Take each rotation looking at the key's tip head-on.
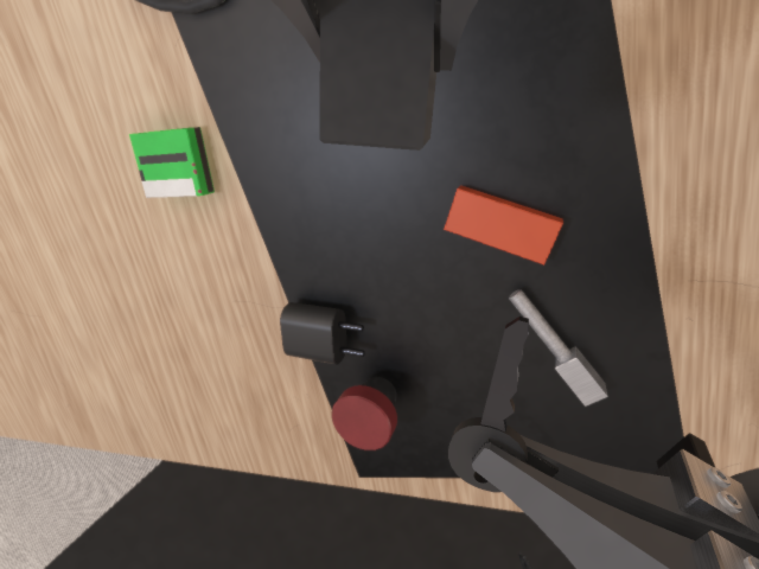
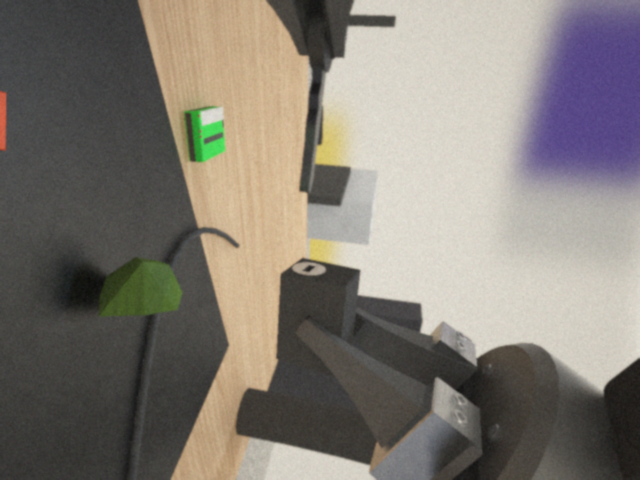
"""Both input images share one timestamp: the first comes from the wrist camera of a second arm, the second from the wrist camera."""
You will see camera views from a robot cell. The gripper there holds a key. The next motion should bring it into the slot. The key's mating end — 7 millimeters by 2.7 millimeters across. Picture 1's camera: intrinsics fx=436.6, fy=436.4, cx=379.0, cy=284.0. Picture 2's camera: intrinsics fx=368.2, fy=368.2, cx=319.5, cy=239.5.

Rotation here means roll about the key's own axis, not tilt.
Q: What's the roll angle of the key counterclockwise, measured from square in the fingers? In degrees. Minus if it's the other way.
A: 0
